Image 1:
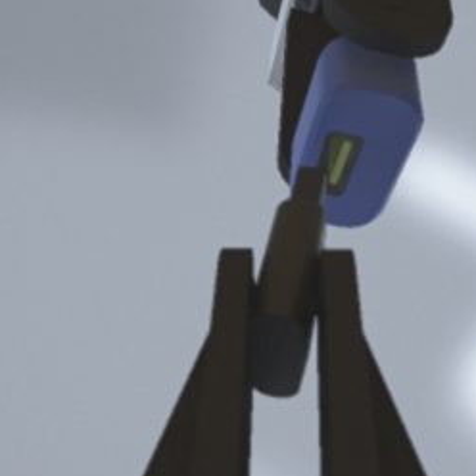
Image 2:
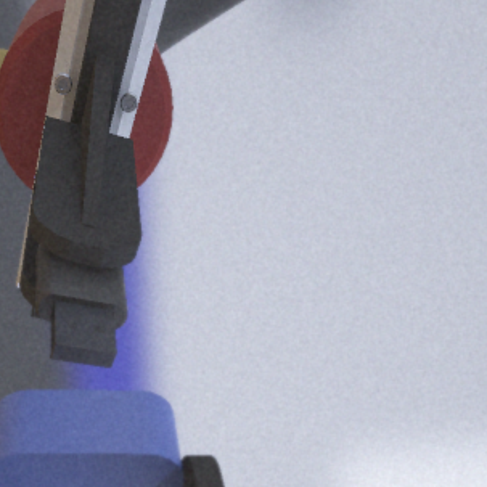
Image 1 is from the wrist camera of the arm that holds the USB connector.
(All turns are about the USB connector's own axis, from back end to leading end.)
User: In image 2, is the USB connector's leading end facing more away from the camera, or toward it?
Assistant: toward
